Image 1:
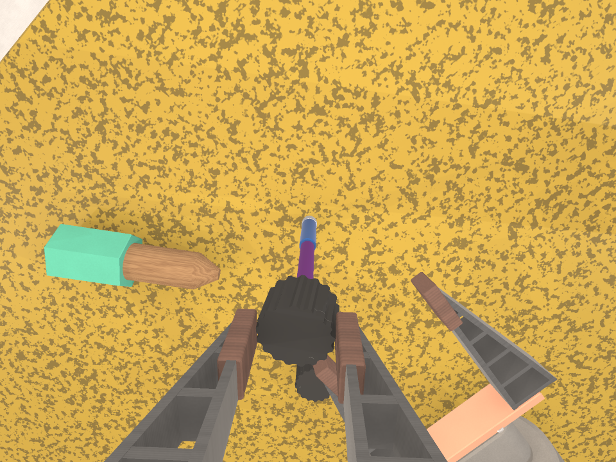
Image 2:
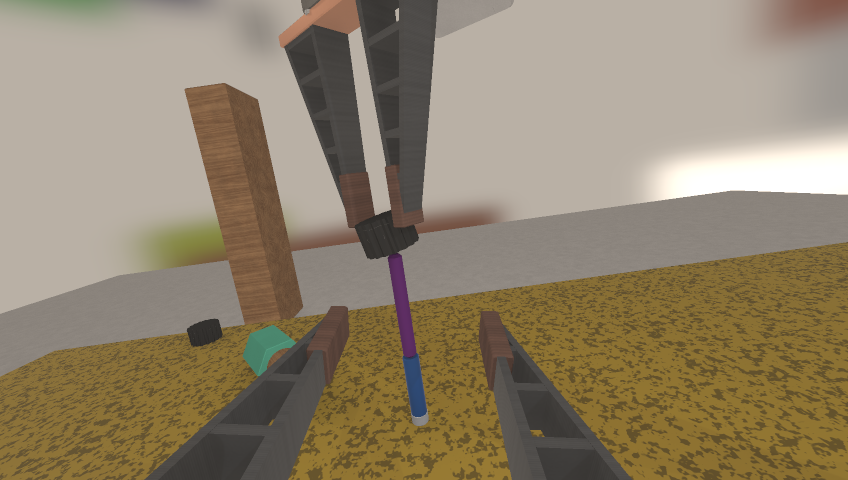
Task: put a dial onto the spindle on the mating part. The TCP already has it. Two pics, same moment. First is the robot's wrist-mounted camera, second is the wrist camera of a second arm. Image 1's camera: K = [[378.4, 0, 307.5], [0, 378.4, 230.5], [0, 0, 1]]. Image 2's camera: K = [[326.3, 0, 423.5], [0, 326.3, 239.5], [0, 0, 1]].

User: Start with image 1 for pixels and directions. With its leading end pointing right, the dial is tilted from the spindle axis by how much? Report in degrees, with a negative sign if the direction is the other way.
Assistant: 7
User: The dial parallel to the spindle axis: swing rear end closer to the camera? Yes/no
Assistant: yes
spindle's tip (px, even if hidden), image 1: (303, 300)
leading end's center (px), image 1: (302, 305)
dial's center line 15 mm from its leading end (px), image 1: (295, 332)
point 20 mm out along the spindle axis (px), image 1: (300, 329)
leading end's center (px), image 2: (393, 247)
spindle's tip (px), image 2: (394, 254)
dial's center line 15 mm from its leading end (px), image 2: (382, 221)
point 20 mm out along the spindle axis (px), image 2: (388, 216)
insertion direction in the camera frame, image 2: [0.14, 0.97, 0.19]
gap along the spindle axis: 3.5 mm
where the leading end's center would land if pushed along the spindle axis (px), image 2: (394, 254)
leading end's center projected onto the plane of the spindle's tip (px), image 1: (303, 300)
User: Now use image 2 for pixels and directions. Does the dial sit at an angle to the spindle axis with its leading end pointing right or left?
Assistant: right
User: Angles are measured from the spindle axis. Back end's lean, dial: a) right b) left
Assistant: b
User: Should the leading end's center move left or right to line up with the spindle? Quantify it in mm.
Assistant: 0.0 mm
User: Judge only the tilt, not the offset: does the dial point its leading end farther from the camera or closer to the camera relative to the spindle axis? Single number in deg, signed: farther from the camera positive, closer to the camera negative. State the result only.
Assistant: 1
